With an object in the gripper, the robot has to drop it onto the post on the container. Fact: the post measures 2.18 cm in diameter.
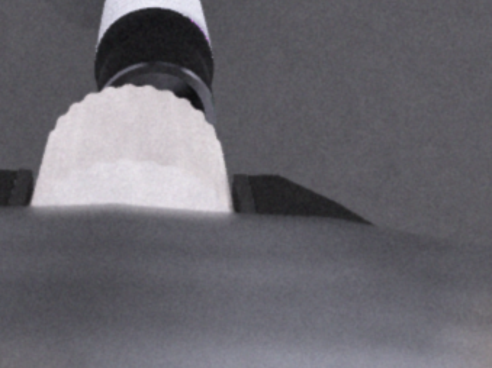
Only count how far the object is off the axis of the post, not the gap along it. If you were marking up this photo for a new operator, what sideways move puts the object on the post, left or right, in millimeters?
Right, 3.6 mm
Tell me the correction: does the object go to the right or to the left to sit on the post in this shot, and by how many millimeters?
To the right, 3.6 millimeters
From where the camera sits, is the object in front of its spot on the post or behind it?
in front
